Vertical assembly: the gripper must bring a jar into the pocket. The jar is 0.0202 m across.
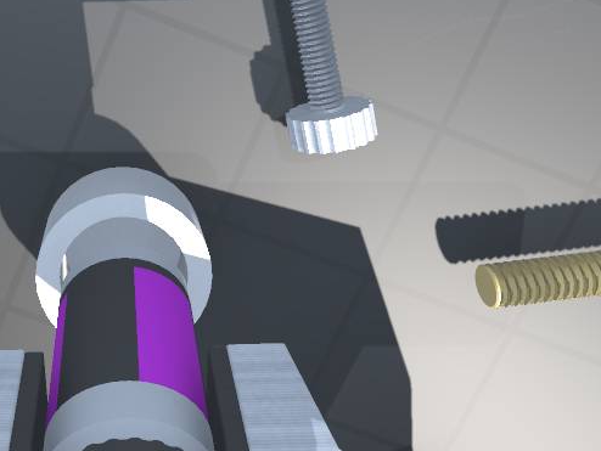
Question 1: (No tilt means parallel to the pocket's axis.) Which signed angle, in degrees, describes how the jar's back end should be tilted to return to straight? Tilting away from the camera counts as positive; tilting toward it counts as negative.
-11°
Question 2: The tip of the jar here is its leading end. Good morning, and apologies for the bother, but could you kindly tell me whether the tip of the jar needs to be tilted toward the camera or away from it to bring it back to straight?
Away
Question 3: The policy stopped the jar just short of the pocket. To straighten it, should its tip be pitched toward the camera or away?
Its tip should be pitched away from the camera.
